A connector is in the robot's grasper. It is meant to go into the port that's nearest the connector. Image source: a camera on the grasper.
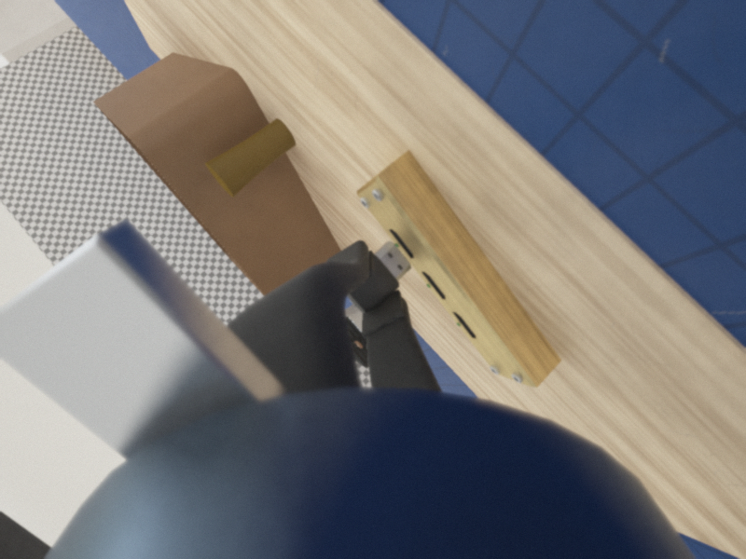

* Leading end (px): (400, 254)
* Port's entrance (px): (402, 243)
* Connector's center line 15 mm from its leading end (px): (373, 280)
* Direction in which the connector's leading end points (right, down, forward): [0.70, -0.67, 0.22]
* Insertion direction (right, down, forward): [0.73, -0.65, 0.23]
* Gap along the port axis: 3.1 mm
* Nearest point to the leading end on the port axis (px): (396, 248)
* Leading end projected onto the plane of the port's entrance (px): (406, 249)
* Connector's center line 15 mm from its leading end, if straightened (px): (372, 279)

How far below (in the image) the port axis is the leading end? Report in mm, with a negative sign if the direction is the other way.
2.6

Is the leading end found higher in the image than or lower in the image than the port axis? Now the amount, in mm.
2.6 mm lower

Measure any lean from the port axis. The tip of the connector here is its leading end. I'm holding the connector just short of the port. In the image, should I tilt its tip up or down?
Down

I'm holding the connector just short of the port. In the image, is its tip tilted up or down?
Up

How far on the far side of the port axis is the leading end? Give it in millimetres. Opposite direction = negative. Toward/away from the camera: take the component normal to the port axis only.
0.6
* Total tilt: 2.0 degrees
